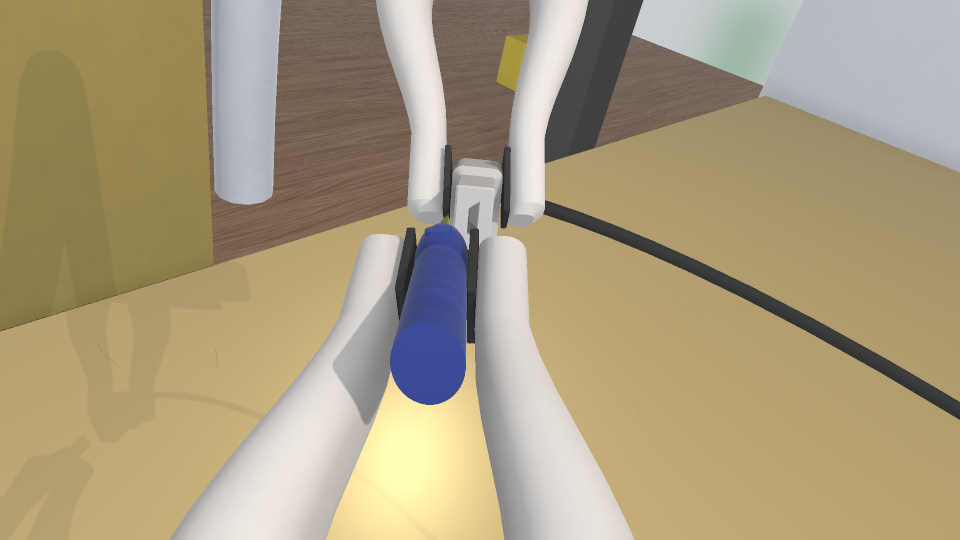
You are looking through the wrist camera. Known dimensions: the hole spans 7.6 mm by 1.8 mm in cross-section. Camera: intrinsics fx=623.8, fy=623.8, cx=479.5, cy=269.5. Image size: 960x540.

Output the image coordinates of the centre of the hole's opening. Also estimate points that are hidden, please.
(472, 222)
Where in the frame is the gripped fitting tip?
(446, 232)
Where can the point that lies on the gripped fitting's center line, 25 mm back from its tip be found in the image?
(439, 280)
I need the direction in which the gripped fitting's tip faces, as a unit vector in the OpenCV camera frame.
[-0.01, -0.33, 0.95]
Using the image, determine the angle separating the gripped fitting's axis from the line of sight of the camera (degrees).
16°
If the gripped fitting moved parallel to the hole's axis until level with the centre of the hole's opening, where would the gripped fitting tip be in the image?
(448, 226)
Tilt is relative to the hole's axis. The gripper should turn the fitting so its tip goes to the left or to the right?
So the tip goes to the right.
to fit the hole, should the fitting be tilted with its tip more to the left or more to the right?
right
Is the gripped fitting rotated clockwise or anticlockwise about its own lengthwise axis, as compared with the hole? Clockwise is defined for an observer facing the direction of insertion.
anticlockwise
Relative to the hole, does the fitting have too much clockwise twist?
No.
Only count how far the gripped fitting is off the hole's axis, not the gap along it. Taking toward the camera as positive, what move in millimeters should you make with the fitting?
2 mm
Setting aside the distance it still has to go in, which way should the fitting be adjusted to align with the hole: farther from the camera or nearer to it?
Nearer
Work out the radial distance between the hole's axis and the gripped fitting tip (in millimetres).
5 mm
